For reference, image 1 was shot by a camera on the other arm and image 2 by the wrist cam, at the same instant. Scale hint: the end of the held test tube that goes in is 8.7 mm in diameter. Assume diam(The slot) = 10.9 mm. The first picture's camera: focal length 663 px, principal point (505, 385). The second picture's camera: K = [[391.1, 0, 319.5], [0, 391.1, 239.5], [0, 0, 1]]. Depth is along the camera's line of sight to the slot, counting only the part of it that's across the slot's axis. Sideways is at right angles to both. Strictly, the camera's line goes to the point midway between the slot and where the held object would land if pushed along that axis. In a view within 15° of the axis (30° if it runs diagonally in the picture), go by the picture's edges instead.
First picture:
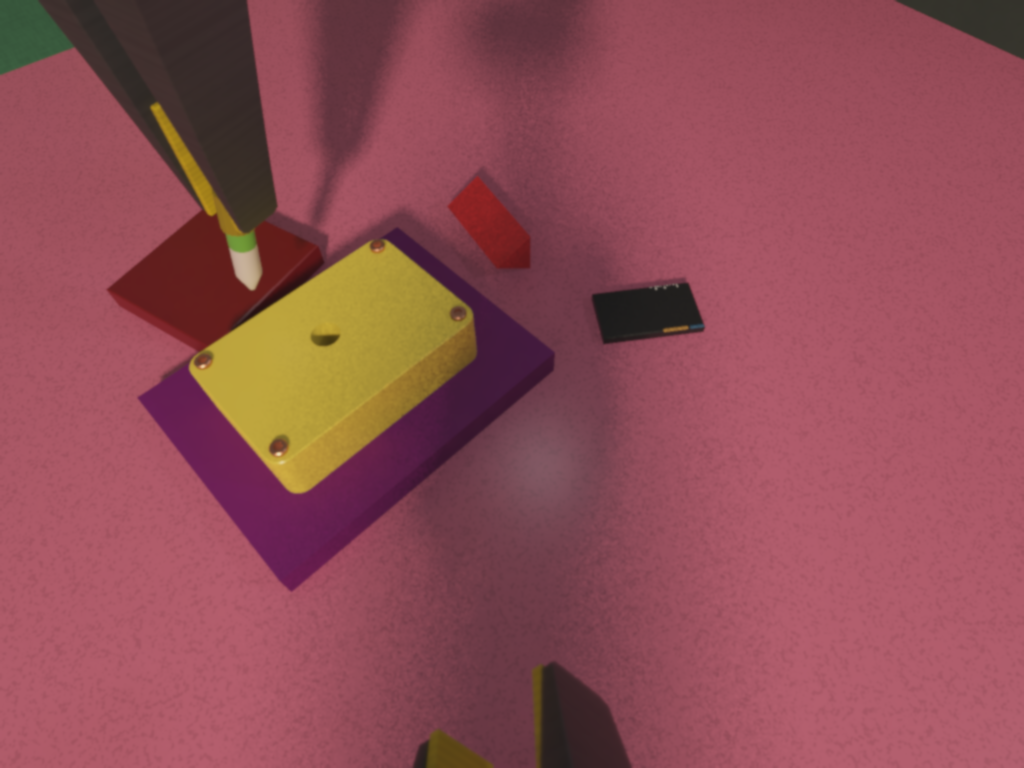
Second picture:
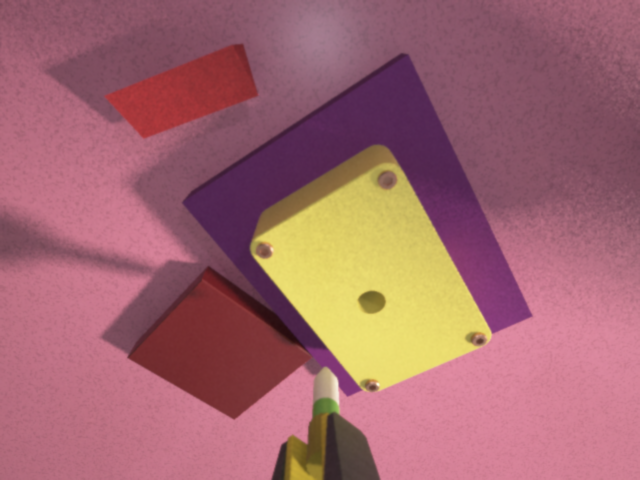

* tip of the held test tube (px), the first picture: (252, 287)
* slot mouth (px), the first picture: (325, 334)
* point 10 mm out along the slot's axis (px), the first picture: (318, 317)
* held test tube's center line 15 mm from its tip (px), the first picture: (245, 257)
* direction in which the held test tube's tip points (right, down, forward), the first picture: [-0.15, 0.57, 0.81]
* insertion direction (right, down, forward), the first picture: [0.03, 0.54, 0.84]
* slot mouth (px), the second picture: (371, 302)
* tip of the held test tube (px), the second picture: (325, 369)
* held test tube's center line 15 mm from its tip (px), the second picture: (325, 396)
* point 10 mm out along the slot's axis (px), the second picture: (374, 319)
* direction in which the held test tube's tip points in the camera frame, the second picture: [0.01, -0.29, 0.96]
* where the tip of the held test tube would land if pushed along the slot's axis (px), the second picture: (325, 347)
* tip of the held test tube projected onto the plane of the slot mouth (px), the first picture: (263, 308)

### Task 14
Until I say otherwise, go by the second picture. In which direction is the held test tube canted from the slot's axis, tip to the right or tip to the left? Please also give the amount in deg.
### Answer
1 degree left

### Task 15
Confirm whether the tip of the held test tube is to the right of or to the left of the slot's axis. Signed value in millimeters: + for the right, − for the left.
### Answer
-20

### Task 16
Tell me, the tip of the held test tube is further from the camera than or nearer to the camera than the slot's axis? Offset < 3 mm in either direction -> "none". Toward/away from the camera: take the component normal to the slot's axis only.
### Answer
further

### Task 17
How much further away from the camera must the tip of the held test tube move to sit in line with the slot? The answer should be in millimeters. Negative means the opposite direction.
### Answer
-20

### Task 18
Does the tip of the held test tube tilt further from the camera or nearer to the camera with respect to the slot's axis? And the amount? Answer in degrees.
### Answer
11 degrees further

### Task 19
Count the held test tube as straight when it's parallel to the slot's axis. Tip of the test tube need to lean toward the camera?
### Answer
Yes

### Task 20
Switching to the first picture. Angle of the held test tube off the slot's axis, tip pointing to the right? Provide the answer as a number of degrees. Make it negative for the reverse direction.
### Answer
-10

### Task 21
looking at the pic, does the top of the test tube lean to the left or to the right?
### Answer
right
